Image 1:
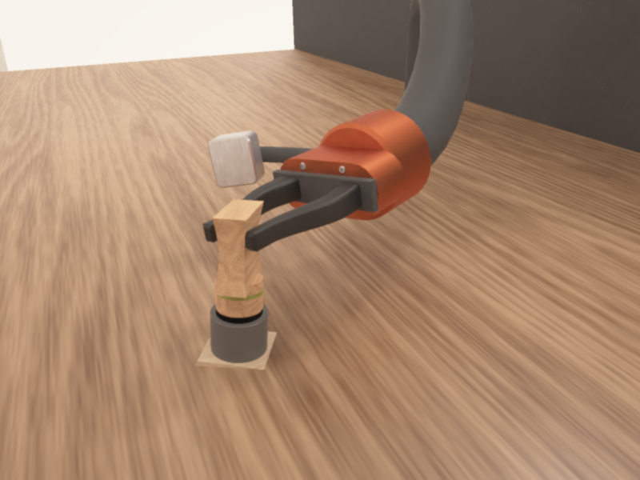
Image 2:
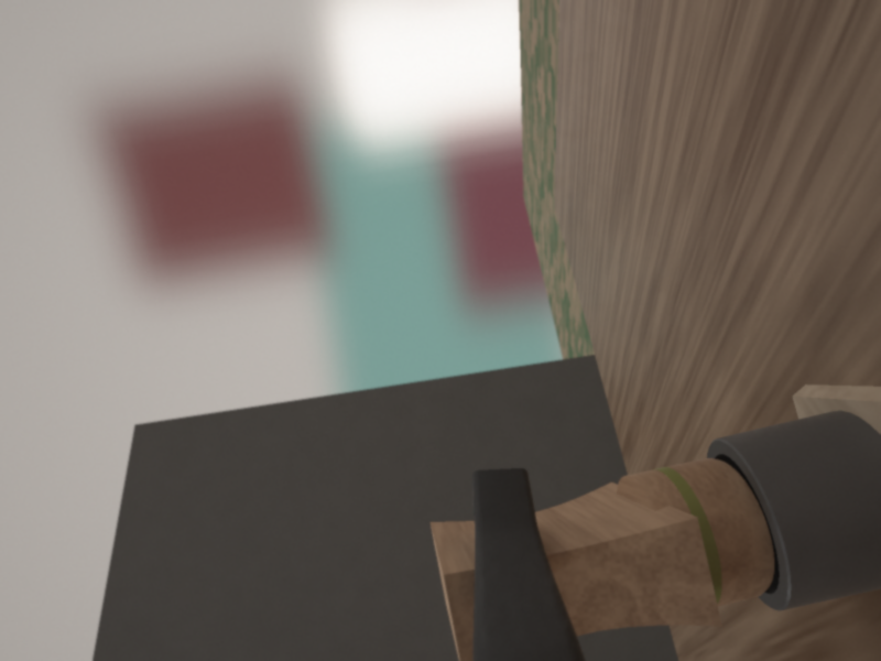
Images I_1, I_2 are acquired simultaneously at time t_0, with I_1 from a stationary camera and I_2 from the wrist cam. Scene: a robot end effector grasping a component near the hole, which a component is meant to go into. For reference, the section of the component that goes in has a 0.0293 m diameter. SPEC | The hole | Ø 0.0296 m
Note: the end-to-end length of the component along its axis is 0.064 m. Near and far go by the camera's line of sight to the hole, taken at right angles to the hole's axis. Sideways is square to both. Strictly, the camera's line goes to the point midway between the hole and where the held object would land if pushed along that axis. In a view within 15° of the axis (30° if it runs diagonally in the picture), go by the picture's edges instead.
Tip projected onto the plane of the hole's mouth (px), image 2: (742, 522)
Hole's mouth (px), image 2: (742, 521)
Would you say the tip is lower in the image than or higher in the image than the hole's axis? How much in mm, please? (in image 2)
0 mm
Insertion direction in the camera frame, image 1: [-0.06, 0.90, 0.43]
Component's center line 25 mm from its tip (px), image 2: (622, 549)
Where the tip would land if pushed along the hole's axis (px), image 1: (239, 310)
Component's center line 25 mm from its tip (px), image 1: (239, 270)
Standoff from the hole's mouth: 2 mm
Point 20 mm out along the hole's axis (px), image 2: (651, 542)
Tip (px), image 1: (239, 308)
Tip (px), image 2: (733, 524)
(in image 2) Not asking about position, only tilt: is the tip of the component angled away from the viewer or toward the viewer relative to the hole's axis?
Away
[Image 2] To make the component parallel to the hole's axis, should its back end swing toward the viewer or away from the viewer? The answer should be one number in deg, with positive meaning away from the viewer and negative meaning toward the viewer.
8
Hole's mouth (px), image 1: (239, 311)
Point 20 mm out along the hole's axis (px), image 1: (239, 283)
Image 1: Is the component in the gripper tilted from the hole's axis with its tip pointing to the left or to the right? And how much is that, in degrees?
0 degrees
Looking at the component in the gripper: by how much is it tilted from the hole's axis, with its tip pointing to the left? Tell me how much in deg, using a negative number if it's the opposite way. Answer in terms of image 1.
0
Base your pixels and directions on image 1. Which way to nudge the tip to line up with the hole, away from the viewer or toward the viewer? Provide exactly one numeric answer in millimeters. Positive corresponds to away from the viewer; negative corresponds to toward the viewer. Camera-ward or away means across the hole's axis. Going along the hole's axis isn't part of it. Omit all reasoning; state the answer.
0
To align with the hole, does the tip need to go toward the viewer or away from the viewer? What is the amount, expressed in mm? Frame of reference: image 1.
0 mm
